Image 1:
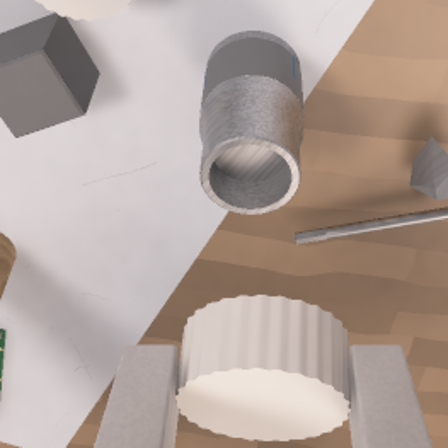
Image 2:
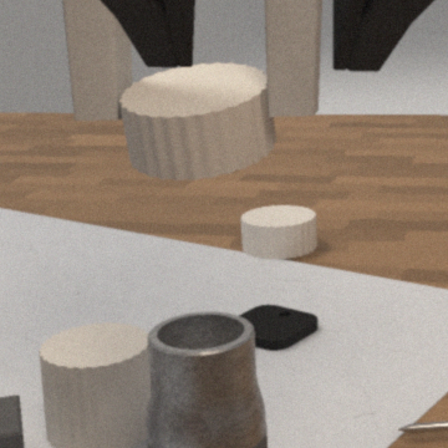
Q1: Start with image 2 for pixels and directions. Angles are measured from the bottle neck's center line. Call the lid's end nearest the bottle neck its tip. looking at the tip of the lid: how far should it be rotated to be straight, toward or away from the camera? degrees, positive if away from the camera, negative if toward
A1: -10.2°

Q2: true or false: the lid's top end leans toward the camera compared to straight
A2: true

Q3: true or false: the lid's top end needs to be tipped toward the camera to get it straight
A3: false

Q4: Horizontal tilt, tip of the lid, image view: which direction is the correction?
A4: Left

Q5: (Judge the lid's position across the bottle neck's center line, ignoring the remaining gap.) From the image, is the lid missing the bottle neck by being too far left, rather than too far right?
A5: No

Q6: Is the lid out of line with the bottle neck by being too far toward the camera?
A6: Yes

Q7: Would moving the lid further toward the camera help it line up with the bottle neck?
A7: No

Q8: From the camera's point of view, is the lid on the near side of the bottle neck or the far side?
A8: The near side.
